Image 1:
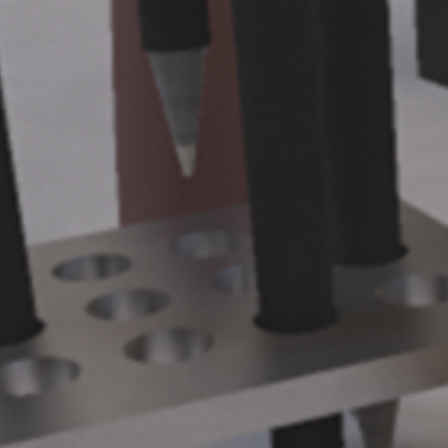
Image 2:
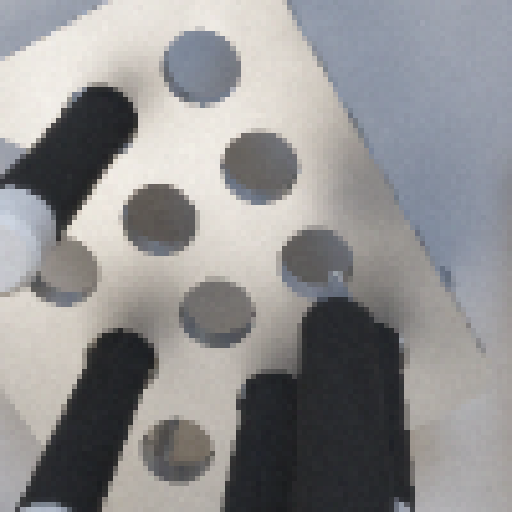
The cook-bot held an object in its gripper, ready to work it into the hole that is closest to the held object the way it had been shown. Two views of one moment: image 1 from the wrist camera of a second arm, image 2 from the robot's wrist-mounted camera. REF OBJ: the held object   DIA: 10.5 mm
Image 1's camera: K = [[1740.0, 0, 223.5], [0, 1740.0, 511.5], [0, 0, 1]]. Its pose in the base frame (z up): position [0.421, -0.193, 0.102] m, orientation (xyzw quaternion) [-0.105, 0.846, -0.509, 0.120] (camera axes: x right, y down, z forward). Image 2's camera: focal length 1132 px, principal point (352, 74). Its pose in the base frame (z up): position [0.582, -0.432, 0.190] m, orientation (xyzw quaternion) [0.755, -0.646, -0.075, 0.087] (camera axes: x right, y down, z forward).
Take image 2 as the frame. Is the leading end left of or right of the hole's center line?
right

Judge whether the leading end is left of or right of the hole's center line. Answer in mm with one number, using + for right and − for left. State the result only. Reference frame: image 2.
3.1

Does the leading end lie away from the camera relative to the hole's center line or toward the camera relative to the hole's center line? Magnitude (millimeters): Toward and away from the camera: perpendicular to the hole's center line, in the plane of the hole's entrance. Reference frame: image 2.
toward, 2.7 mm

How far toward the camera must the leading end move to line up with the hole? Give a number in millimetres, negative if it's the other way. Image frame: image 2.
-2.7

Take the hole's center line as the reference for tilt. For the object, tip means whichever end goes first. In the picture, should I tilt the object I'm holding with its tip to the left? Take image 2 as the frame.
No

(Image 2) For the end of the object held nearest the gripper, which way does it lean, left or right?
right
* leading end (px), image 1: (188, 175)
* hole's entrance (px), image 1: (207, 243)
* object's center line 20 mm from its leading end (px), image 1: (176, 44)
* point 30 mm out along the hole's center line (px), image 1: (187, 50)
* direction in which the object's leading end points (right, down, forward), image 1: [0.08, 0.90, 0.42]
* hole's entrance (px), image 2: (316, 263)
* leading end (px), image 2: (334, 274)
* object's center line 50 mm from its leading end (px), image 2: (343, 454)
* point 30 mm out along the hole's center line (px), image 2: (309, 348)
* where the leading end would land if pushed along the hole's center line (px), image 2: (335, 249)
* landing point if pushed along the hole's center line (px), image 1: (195, 237)

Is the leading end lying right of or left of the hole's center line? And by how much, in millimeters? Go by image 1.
left, 1.8 mm

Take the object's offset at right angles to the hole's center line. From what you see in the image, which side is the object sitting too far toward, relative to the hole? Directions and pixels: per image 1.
The left
